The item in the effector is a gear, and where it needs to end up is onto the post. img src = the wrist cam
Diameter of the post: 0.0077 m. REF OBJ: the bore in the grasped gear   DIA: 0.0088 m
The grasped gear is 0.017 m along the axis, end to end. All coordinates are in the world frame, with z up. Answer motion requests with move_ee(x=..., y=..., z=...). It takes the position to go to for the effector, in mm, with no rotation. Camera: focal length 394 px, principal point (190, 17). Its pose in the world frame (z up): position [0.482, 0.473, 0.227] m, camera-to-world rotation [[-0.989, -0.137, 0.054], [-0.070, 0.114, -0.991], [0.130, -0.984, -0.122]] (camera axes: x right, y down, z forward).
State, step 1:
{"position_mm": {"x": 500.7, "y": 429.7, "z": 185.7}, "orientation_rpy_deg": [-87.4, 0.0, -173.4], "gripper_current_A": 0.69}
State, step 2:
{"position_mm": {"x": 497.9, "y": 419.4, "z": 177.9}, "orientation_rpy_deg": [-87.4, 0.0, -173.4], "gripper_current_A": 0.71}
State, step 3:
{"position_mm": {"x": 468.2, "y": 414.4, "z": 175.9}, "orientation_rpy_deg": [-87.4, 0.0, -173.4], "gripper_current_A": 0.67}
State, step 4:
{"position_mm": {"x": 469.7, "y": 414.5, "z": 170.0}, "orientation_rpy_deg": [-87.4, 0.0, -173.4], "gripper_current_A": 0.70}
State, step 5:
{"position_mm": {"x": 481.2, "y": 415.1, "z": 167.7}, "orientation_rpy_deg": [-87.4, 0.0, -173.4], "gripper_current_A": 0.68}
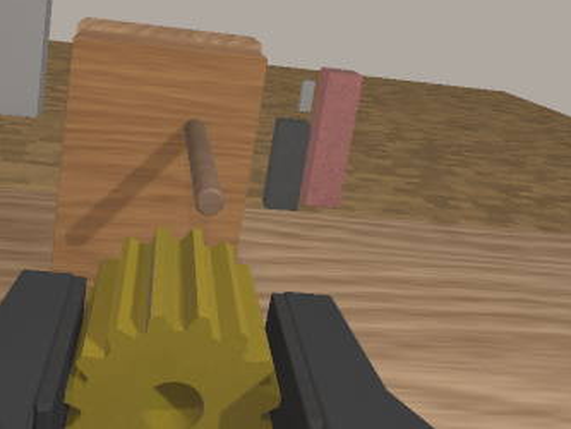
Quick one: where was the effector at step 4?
{"x": 469.7, "y": 414.5, "z": 170.0}
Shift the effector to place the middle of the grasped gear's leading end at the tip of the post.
move_ee(x=475.1, y=383.2, z=167.6)
